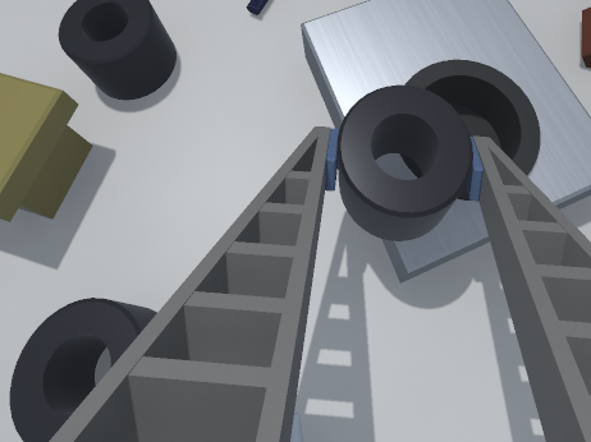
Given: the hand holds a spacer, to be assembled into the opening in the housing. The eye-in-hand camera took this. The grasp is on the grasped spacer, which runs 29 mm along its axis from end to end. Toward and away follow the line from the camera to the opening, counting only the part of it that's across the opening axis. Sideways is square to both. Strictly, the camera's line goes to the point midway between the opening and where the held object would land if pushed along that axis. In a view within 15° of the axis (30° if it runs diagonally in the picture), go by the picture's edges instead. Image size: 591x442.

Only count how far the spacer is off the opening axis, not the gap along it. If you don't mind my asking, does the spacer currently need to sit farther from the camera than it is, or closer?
farther

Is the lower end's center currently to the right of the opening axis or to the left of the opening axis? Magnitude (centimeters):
left, 1.19 cm

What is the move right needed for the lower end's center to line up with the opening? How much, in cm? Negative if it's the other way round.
1.19

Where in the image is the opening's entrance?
[465, 124]

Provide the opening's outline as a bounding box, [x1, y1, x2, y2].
[411, 75, 521, 178]

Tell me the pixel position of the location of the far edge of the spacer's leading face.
[416, 132]

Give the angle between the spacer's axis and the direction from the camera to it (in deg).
15.8 degrees

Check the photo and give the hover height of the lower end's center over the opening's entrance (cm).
0.25 cm

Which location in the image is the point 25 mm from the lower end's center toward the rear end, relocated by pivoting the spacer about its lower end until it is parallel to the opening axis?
[403, 151]

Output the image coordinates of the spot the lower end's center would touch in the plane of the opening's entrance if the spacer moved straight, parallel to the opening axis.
[394, 183]

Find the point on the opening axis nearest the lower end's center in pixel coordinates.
[467, 120]
